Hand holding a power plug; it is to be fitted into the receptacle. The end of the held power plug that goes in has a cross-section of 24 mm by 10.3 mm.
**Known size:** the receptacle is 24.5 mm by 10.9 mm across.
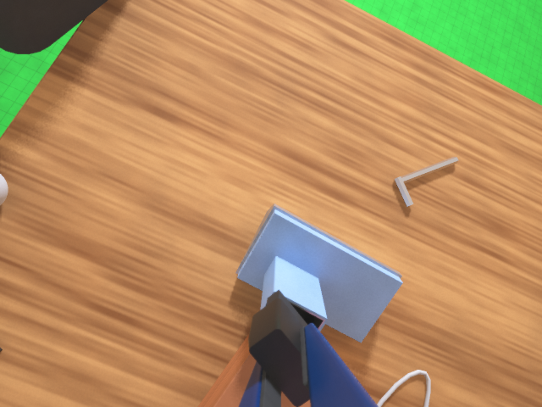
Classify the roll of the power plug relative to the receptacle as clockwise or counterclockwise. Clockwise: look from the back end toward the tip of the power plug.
clockwise
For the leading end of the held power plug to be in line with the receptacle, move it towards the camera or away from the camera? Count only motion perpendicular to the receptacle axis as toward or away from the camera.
away
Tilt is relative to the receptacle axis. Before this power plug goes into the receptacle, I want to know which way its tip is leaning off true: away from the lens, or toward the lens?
Away from the lens
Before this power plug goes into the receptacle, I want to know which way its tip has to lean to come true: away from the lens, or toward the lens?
Toward the lens
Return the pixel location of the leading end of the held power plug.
(286, 317)
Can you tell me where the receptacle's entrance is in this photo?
(293, 317)
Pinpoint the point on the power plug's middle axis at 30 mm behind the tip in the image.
(287, 356)
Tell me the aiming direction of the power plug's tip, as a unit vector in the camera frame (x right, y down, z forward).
[0.04, -0.15, 0.99]
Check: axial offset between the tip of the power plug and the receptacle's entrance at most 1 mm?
no
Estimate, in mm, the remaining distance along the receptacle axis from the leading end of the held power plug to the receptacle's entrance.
8.4 mm
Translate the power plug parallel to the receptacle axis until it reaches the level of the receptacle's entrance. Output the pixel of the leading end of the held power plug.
(286, 307)
